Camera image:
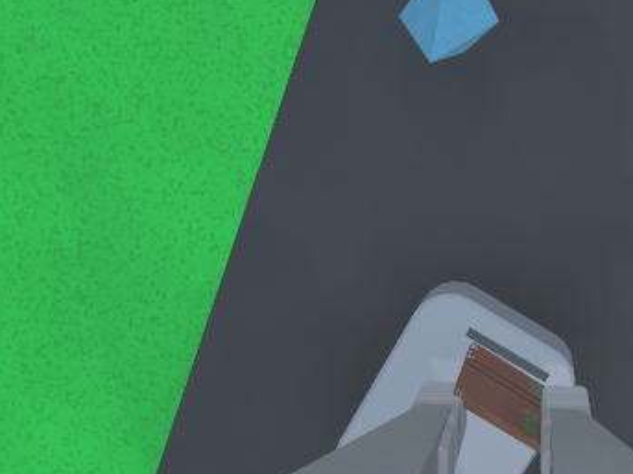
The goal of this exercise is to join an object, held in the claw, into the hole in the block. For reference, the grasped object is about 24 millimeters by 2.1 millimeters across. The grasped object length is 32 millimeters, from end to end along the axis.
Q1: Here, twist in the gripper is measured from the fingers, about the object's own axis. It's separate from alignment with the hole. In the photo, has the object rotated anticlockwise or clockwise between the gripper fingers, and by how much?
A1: It has rotated 31° clockwise between the fingers.
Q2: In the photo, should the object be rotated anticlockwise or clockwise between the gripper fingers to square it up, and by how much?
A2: It should be rotated 31° anticlockwise between the fingers.
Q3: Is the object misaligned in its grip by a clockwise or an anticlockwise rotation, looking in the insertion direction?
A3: Clockwise
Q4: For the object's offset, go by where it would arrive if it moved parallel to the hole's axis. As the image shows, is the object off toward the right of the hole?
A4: Yes
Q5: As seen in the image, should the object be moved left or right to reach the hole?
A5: Left
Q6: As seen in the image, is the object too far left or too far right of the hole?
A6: Too far right
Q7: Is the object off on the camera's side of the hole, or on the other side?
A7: the camera's side
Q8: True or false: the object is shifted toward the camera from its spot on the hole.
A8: True
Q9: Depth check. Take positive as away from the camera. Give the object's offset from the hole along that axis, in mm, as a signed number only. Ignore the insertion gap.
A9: -0.8
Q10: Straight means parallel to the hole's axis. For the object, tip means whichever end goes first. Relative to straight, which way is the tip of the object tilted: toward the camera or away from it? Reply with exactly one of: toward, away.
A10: toward
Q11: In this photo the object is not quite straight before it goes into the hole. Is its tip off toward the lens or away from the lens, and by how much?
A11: Toward the lens, 5°
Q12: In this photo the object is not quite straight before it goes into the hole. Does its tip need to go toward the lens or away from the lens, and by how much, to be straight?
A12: Away from the lens, 5°
